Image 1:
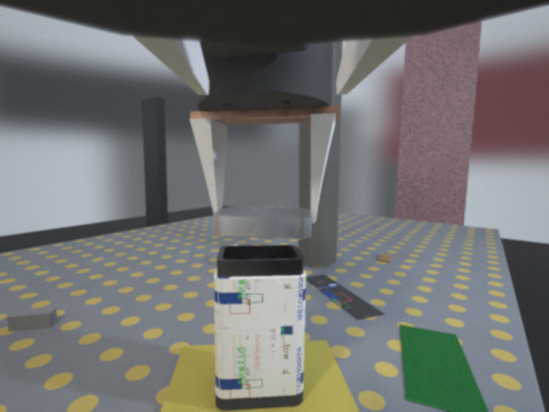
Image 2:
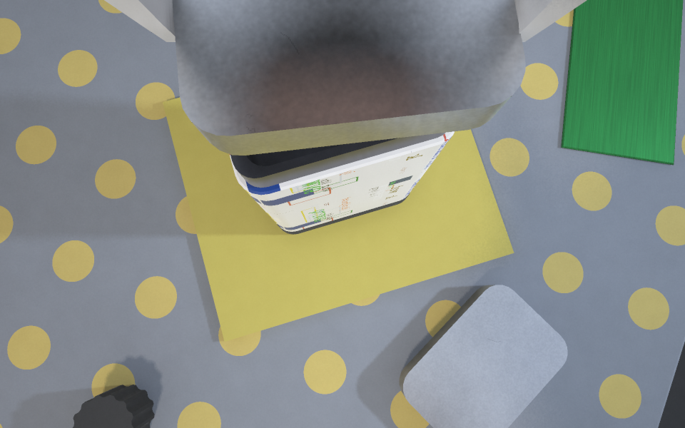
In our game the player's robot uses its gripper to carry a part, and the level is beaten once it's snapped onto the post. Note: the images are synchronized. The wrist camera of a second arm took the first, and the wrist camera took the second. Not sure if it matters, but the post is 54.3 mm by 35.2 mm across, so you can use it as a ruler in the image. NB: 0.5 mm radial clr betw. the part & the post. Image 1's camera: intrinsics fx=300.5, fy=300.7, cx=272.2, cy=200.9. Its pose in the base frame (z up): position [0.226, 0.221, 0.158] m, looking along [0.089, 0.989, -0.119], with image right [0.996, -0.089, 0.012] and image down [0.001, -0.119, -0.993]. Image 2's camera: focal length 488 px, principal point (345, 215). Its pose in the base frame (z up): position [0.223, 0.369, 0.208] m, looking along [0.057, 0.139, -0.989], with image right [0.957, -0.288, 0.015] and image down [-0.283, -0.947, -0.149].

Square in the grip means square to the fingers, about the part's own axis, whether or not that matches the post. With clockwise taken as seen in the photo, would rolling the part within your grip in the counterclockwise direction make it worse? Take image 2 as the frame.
Yes
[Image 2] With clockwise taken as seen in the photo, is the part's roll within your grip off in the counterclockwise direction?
Yes
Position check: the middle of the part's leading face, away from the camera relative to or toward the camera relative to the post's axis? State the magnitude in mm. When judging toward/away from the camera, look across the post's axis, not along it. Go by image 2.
away, 1 mm
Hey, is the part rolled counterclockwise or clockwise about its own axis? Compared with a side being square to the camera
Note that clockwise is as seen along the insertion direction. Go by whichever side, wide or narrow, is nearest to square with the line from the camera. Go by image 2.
counterclockwise
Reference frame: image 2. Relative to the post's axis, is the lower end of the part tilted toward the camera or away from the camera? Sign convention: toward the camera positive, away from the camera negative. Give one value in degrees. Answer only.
0
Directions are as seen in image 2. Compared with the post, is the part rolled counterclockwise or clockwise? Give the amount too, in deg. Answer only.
clockwise, 10°
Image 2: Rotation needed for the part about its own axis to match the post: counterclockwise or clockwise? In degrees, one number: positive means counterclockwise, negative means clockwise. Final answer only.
10
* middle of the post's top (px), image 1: (259, 252)
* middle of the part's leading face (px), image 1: (264, 230)
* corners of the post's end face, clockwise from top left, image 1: (220, 245), (295, 244), (305, 259), (215, 261)
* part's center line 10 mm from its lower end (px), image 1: (264, 215)
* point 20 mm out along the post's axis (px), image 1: (260, 222)
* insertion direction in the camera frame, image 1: [-0.01, 0.99, 0.12]
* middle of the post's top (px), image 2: (332, 80)
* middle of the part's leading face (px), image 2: (344, 45)
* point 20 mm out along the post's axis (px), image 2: (331, 35)
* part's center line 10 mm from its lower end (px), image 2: (345, 18)
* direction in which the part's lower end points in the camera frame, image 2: [-0.01, 0.15, 0.99]
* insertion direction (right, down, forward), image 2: [-0.01, 0.15, 0.99]
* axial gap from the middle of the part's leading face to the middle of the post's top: 15 mm
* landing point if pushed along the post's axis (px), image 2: (343, 76)
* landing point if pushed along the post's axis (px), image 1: (263, 251)
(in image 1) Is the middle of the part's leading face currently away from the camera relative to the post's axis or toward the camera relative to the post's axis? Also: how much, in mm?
0 mm
